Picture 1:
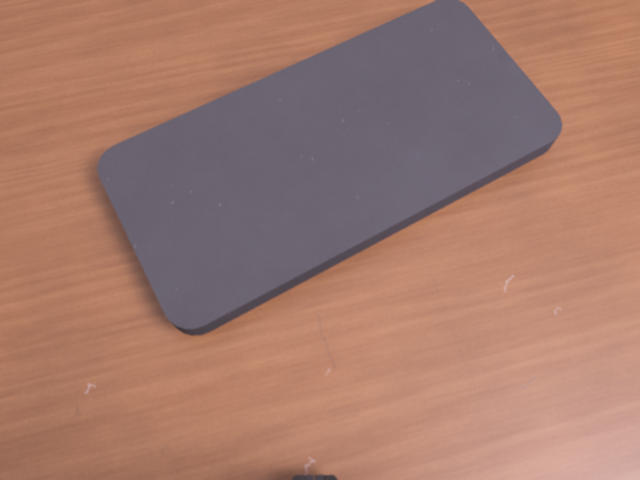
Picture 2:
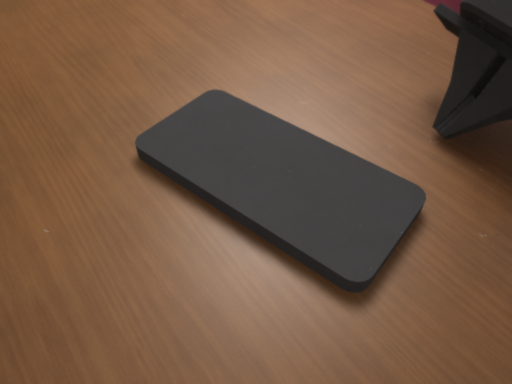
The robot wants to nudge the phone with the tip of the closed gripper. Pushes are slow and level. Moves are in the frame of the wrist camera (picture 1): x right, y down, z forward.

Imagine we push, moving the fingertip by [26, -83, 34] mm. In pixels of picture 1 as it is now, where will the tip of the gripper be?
[396, 175]

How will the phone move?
It slides, and turns counterclockwise by about 15° (seen from above).
